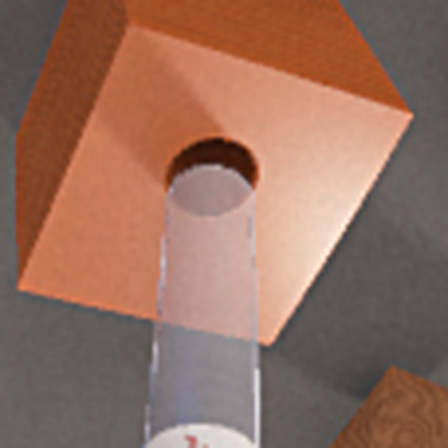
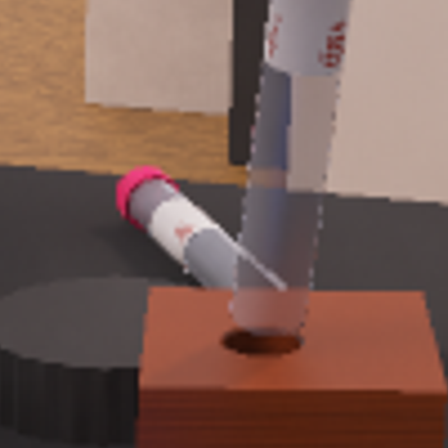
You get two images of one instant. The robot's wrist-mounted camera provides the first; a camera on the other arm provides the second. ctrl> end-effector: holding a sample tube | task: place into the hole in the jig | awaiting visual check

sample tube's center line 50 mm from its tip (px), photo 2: x=306, y=37
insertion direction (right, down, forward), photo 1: [-0.05, -0.55, 0.83]
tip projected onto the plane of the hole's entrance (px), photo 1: x=206, y=180
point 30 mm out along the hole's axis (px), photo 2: x=268, y=164
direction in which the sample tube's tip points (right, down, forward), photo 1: [0.13, -0.57, 0.81]
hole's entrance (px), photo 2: x=262, y=340
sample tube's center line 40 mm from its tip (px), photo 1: x=203, y=417
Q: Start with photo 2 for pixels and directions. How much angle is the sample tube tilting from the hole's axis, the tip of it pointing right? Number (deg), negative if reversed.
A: -5
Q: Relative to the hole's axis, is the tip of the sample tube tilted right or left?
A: left
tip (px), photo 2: x=267, y=319
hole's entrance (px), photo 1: x=212, y=177
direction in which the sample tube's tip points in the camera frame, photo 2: [-0.16, 0.91, 0.39]
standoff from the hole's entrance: 3.9 mm
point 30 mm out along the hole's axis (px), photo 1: x=252, y=321
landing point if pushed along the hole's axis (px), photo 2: x=266, y=341
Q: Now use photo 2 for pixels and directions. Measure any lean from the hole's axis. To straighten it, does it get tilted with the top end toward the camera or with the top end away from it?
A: Top away
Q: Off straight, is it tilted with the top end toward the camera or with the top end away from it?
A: Top toward
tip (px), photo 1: x=210, y=197
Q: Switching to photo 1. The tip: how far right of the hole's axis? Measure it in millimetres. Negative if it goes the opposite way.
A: -1.0
